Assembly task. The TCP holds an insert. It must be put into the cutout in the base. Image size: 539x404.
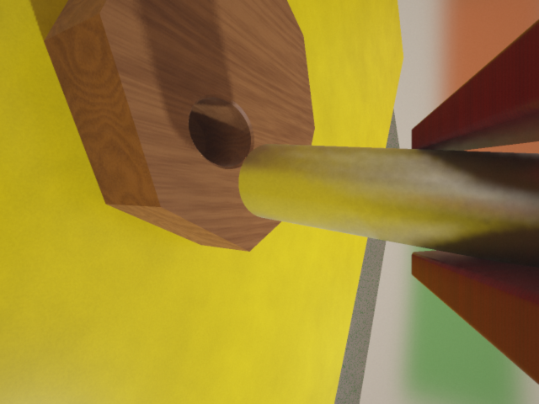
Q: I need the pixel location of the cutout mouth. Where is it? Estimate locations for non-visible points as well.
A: (225, 133)

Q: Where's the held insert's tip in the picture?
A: (271, 181)

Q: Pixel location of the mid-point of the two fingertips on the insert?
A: (424, 202)

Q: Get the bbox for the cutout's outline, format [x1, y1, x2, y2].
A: [191, 96, 252, 166]

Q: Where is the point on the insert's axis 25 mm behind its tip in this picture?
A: (345, 189)

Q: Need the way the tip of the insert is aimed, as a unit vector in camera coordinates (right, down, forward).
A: [-0.84, -0.13, 0.53]

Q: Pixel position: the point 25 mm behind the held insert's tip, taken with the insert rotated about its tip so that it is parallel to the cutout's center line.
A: (346, 181)

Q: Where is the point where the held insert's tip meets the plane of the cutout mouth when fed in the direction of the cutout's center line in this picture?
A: (219, 182)

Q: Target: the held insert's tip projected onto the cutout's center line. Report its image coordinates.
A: (277, 127)

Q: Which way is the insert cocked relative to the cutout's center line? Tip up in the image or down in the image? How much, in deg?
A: 6 degrees up

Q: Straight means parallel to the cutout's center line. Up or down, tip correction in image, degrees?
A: Down 6°

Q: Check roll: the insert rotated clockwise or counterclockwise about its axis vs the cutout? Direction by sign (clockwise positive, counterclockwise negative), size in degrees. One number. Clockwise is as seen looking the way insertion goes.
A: 0

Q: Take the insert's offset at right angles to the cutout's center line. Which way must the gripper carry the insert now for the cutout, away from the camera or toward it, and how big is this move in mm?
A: Away from the camera, 6 mm.

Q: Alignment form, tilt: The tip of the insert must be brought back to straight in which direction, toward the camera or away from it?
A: The tip must be brought back 2° toward the camera.
